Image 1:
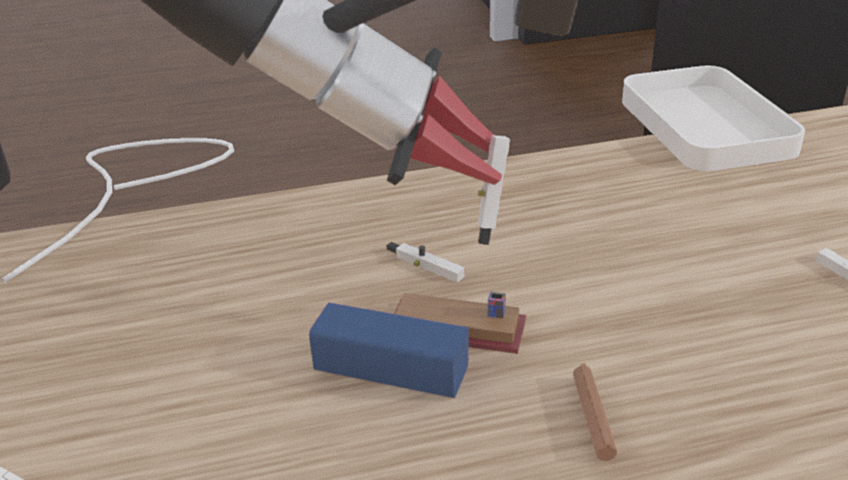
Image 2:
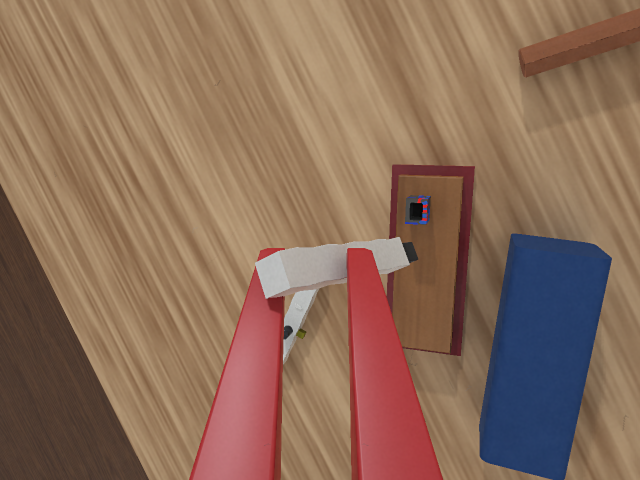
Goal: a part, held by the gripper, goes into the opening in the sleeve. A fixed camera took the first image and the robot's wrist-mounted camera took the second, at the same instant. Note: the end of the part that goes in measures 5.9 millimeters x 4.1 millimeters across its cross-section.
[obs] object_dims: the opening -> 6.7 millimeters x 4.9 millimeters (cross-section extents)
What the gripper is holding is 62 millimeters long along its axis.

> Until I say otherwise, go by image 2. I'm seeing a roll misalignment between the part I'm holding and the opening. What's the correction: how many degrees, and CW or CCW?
27° CW
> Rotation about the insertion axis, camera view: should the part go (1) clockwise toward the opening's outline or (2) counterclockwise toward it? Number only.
1
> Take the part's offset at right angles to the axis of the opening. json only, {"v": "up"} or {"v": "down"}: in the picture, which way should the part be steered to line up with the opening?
{"v": "up"}
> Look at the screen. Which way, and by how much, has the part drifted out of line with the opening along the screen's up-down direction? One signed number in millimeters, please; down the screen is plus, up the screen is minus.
+8 mm
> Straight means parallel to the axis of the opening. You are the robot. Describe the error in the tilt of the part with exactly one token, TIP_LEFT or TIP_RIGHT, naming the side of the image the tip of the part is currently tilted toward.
TIP_RIGHT
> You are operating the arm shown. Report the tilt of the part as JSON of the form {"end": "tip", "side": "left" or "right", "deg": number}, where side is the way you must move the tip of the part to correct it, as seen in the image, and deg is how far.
{"end": "tip", "side": "left", "deg": 19}
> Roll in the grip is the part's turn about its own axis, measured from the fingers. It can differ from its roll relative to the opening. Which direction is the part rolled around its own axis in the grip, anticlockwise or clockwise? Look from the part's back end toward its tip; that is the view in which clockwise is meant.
Anticlockwise
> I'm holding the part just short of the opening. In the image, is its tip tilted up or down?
Down
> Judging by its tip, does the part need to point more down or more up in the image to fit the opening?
up
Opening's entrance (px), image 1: [496, 296]
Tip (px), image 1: [483, 243]
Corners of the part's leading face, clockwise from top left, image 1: [477, 242], [487, 243], [489, 245], [479, 244]
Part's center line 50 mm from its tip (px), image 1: [497, 158]
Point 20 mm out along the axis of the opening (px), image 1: [497, 269]
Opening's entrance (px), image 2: [416, 211]
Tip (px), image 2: [409, 252]
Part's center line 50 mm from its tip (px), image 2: [308, 269]
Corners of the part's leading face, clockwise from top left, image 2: [401, 246], [412, 241], [419, 259], [407, 264]
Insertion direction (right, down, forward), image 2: [0.31, -0.18, 0.93]
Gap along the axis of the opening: 39 mm
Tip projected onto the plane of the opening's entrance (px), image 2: [423, 232]
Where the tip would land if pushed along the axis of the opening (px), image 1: [483, 297]
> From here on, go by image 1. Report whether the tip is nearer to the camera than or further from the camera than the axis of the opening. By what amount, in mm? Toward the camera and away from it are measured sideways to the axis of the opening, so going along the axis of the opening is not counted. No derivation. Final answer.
Nearer, 2 mm
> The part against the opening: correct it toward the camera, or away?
away
